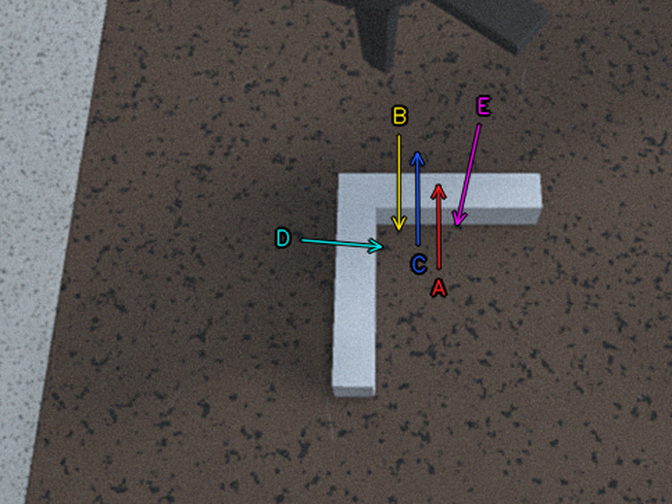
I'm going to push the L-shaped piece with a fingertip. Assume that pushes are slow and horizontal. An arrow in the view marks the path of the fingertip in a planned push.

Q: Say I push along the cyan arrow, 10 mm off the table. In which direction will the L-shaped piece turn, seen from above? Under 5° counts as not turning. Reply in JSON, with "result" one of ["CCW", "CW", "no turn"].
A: {"result": "no turn"}
